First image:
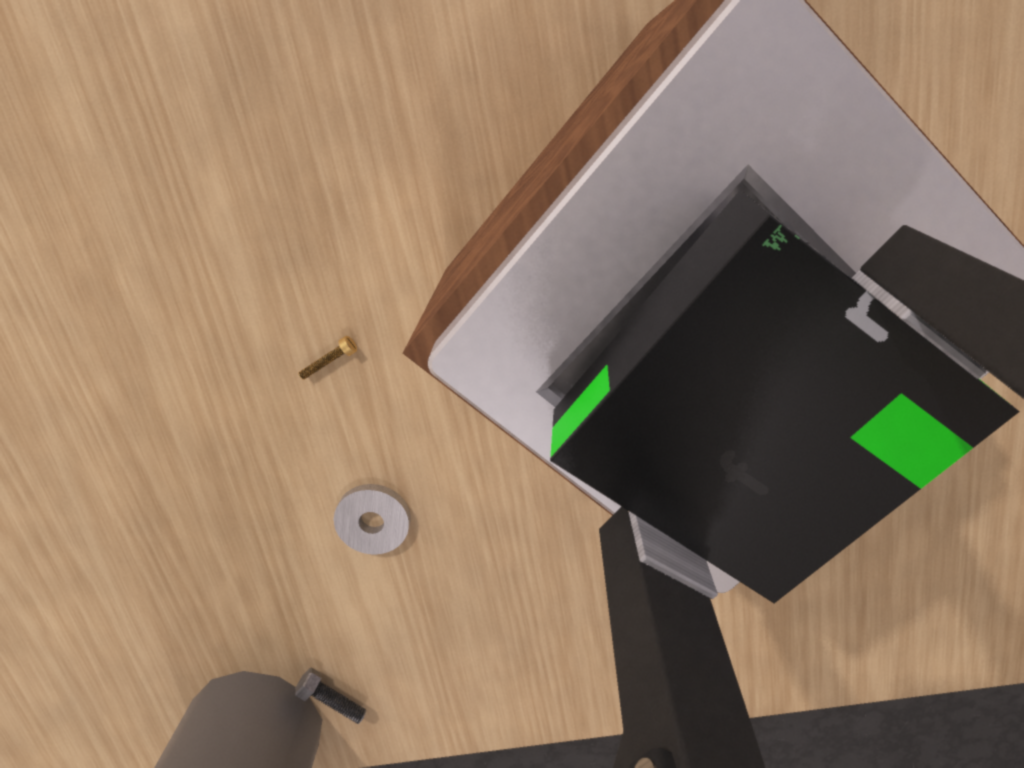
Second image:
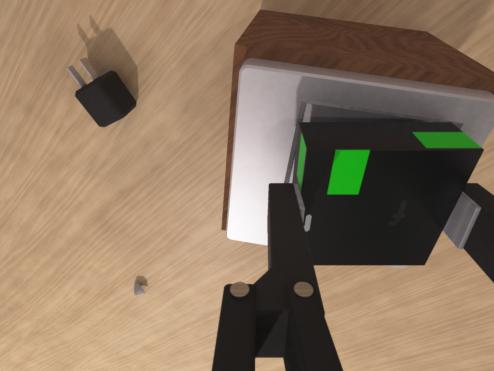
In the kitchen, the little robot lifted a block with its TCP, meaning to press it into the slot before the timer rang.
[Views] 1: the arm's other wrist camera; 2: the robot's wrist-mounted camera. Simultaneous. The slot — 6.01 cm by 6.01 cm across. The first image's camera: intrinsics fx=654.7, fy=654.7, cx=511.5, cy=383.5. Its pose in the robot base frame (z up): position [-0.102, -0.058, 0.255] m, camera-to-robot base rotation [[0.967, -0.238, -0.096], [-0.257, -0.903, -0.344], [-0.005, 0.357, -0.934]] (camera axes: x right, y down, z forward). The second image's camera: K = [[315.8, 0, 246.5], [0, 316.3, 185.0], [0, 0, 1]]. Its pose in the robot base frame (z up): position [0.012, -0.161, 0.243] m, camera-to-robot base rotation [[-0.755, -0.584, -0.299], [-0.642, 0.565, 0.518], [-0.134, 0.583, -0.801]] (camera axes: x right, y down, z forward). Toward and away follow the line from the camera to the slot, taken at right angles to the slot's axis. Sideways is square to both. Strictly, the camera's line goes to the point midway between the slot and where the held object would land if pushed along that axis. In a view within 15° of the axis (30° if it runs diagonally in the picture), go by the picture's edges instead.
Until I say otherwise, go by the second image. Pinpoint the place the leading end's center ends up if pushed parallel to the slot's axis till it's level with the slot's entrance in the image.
[356, 176]
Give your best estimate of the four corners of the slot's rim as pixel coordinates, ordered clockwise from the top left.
[305, 104], [456, 126], [397, 233], [281, 214]
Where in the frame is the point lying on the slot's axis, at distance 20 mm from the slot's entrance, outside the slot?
[364, 204]
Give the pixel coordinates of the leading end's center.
[358, 183]
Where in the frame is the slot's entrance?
[356, 176]
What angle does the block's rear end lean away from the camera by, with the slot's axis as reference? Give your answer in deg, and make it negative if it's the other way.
4
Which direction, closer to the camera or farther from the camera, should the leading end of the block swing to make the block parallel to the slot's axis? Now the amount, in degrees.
farther, 4 deg
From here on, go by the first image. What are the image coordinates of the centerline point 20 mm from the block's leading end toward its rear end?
[770, 434]
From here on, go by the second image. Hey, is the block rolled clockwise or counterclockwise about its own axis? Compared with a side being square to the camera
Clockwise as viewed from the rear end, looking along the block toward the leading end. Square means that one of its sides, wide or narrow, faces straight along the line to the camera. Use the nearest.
clockwise
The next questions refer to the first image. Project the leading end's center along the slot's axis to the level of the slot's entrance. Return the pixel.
[738, 377]
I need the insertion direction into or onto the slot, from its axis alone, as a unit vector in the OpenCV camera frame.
[0.00, -0.36, 0.93]
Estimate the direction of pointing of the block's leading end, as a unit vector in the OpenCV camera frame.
[0.09, -0.45, 0.89]
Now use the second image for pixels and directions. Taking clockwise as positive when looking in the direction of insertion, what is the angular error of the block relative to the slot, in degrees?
-6°
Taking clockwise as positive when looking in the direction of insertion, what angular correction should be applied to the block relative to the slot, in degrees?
6°
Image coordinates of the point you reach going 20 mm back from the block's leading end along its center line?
[373, 213]
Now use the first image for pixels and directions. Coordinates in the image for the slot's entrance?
[738, 377]
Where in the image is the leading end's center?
[746, 386]
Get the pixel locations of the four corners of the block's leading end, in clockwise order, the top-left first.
[739, 189], [957, 361], [750, 538], [553, 408]
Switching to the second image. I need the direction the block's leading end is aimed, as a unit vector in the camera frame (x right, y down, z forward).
[0.00, -0.60, 0.80]
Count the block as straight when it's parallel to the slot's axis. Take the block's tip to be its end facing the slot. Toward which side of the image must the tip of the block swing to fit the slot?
Right
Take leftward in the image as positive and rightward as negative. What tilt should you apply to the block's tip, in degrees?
-7°
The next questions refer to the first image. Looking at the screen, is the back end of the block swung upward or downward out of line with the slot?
downward
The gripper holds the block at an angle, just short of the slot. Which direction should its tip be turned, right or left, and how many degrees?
Left, 5 degrees
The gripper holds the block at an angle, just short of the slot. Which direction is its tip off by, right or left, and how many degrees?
Right, 5 degrees
